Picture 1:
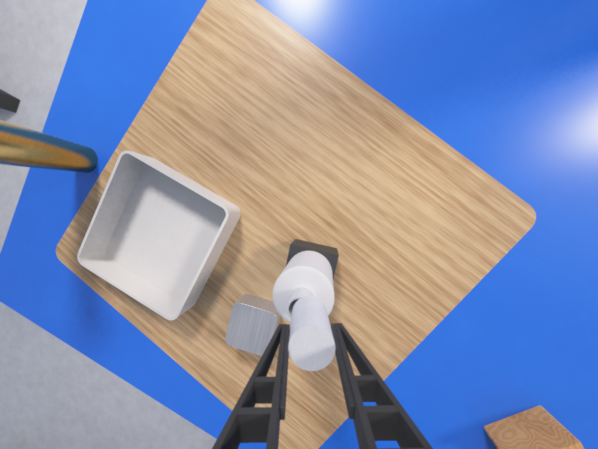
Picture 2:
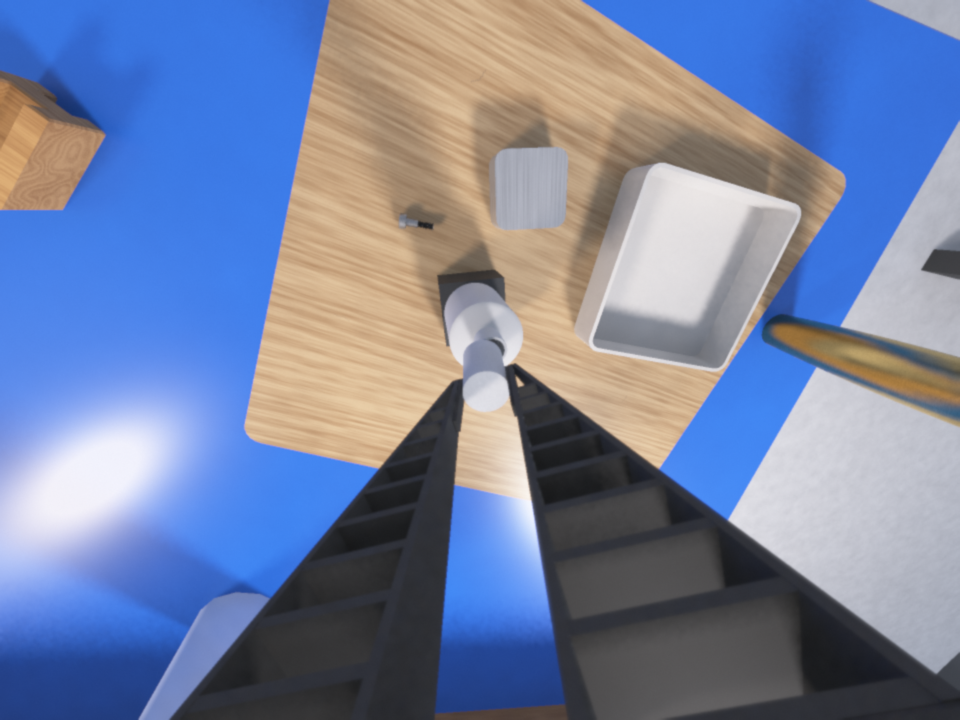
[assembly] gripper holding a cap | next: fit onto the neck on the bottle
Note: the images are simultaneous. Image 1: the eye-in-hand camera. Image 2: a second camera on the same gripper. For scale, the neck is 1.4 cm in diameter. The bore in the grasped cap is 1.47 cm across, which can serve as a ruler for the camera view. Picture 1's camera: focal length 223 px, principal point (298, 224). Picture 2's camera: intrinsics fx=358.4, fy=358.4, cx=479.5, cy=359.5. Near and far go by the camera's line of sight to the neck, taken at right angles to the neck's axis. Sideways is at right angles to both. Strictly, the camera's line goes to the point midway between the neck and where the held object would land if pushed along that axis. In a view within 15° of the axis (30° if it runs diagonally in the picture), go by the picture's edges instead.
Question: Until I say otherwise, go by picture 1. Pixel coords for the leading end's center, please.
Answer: (309, 312)
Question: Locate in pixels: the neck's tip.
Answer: (299, 309)
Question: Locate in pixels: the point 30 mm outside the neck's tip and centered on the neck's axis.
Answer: (290, 344)
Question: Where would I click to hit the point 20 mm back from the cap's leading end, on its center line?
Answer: (310, 333)
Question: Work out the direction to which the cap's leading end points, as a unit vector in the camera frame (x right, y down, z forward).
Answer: [0.02, -0.05, 1.00]
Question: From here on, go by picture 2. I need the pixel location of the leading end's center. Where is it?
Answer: (482, 357)
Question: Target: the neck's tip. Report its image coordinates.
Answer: (492, 350)
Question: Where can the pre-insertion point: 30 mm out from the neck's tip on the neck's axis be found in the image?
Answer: (505, 379)
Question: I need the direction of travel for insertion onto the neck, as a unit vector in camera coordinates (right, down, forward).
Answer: [-0.14, -0.38, 0.91]
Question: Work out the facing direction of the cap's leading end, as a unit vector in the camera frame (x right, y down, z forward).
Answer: [-0.04, -0.44, 0.90]
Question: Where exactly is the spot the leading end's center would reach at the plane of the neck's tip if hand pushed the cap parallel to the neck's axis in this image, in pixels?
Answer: (481, 354)
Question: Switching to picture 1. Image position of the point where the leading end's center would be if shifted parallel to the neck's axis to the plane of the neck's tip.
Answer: (309, 309)
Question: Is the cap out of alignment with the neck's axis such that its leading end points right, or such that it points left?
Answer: Left
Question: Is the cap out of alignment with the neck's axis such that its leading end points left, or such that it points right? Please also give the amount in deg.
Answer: 5.6° left
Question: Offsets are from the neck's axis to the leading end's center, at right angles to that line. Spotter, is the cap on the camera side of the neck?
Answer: Yes
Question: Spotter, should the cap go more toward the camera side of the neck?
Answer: No
